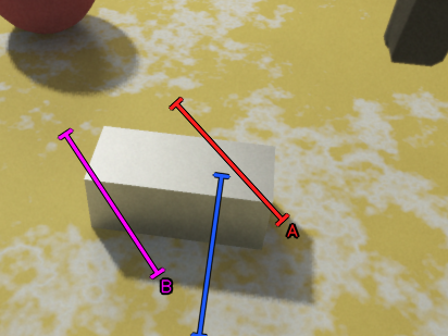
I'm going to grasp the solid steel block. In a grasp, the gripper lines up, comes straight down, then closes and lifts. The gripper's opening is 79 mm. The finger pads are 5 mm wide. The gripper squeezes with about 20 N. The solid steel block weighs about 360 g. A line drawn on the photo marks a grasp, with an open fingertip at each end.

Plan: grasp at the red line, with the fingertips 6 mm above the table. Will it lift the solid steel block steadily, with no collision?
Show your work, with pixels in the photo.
Open fingertips: (176, 103) and (282, 219)
Way in: clear.
The fingers overlap it by 20 mm from their tips.
They meet a corner or a slope.
That's too steep for friction to hold.
Answer: No
